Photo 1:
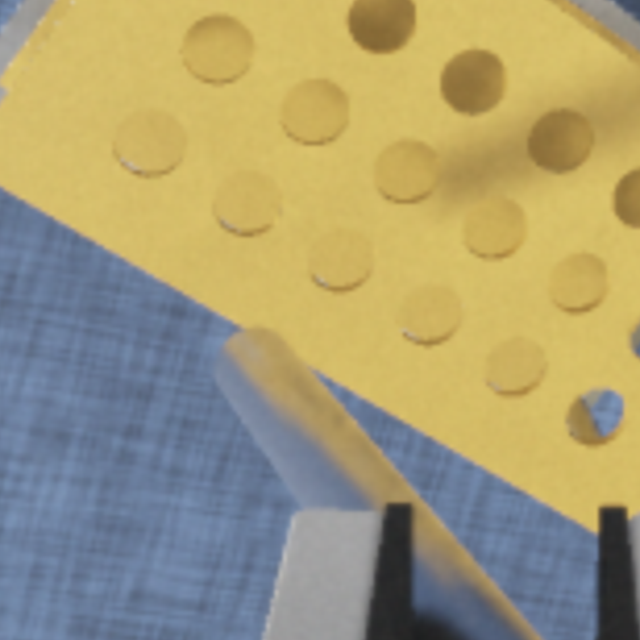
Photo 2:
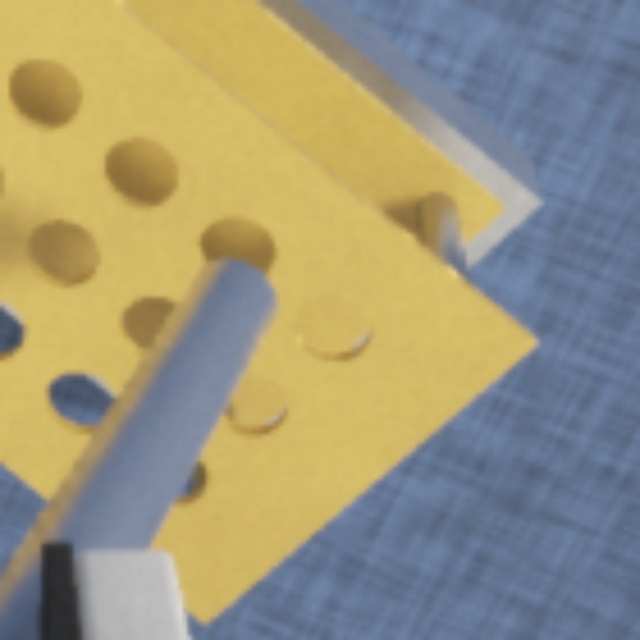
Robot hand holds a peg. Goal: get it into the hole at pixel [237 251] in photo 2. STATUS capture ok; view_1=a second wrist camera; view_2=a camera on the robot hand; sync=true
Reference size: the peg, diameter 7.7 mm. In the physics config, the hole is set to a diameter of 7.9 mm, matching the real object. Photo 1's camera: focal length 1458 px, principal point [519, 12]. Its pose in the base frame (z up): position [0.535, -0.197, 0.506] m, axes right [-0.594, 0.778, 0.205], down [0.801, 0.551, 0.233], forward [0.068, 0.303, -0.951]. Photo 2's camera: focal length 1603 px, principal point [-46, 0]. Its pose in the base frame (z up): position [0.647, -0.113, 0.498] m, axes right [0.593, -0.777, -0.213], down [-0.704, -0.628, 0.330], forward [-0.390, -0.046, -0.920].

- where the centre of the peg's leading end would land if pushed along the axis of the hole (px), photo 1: [245, 269]
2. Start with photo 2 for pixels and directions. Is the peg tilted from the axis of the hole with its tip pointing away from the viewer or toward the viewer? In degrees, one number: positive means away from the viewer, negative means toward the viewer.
-4.2
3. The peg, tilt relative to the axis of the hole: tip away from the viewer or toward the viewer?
toward
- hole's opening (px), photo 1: [248, 203]
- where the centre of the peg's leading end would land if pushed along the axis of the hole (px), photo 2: [248, 182]
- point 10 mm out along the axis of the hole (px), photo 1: [250, 237]
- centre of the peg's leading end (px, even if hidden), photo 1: [251, 362]
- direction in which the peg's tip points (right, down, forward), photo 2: [0.45, -0.36, 0.82]
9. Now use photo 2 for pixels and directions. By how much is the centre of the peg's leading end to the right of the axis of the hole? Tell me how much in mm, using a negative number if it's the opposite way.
0.4
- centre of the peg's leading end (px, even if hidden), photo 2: [237, 294]
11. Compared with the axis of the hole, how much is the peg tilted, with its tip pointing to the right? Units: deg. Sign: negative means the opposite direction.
14.4
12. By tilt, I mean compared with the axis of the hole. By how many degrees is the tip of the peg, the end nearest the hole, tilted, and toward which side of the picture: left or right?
14.4° to the right
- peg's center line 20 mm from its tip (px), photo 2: [158, 426]
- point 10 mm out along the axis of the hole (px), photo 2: [231, 300]
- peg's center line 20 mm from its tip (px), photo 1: [316, 446]
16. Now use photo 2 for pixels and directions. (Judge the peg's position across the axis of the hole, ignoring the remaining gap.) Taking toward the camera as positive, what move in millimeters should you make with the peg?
-8.0 mm
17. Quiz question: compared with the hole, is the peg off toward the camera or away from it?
Toward it
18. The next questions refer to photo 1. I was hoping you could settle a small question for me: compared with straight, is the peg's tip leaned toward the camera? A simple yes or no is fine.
No
